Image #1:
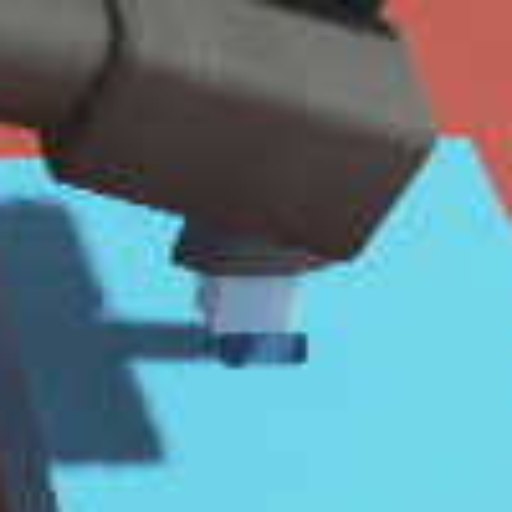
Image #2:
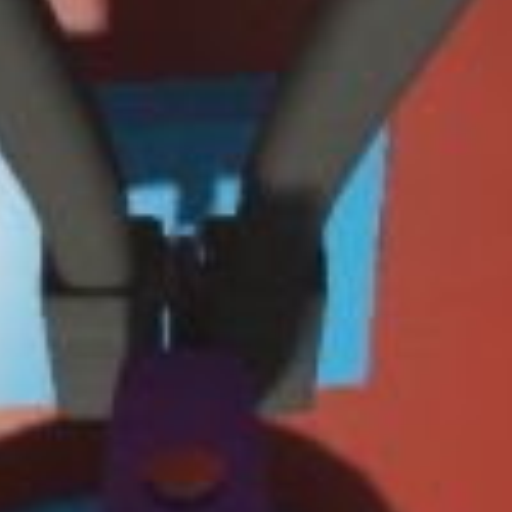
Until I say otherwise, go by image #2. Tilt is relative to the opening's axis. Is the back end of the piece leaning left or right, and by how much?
Left, 5.8°
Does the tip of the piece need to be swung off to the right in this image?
No.
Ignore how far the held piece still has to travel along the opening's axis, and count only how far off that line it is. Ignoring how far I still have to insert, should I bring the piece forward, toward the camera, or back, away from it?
I should bring it back.
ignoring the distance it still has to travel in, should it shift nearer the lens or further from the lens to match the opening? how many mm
further from the lens, 1.1 mm
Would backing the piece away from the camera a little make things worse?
No
